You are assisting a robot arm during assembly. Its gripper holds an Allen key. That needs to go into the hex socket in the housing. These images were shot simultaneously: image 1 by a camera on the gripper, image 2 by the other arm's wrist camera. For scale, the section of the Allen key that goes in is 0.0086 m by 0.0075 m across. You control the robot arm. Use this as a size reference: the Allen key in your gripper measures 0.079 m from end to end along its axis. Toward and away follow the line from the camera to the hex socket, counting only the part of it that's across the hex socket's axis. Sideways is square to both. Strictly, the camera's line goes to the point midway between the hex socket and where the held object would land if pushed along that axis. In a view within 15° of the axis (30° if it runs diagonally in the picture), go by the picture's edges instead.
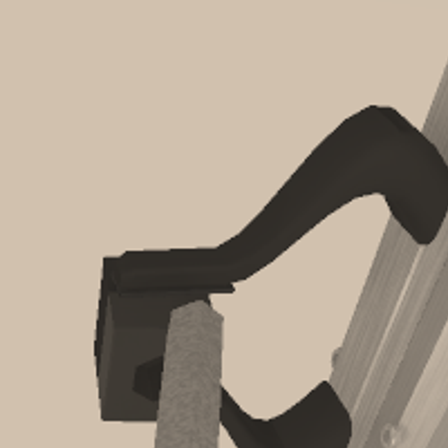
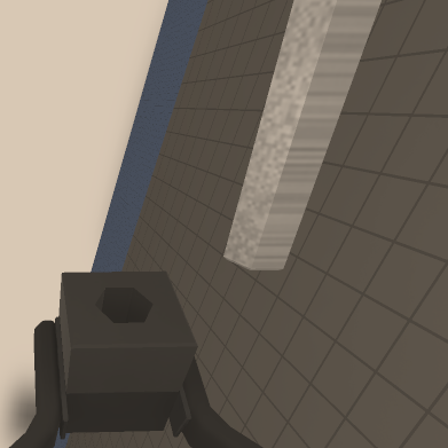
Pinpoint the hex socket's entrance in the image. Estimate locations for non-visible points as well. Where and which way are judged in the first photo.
(157, 379)

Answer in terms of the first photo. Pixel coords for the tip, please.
(195, 325)

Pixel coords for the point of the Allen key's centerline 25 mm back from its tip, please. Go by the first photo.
(186, 428)

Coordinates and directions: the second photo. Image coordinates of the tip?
(253, 259)

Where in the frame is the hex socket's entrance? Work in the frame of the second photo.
(124, 304)

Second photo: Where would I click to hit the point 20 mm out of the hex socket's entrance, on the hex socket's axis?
(148, 189)

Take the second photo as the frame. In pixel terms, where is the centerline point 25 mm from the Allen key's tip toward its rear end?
(318, 53)

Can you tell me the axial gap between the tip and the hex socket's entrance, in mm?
10.2 mm

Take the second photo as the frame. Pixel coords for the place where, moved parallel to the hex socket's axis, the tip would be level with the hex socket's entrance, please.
(229, 311)

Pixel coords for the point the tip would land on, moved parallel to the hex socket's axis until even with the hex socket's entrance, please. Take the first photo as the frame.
(186, 289)

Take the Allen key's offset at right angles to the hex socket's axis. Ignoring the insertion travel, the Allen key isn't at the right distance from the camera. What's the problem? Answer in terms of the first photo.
It's too close to the camera.

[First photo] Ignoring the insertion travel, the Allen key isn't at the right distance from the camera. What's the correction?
Move it farther from the camera.

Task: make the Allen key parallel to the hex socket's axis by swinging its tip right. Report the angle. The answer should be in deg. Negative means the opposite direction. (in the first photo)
-10

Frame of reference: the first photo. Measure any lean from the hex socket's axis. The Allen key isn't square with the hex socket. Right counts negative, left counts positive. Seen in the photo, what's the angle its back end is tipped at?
10°

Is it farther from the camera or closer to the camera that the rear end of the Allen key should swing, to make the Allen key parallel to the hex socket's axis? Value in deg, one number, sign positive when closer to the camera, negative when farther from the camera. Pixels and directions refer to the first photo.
-4

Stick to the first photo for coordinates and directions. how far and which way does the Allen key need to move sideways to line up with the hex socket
7.4 mm left

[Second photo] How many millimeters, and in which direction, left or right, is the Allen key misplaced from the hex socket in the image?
15.3 mm, right

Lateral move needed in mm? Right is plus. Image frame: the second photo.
-15.3 mm
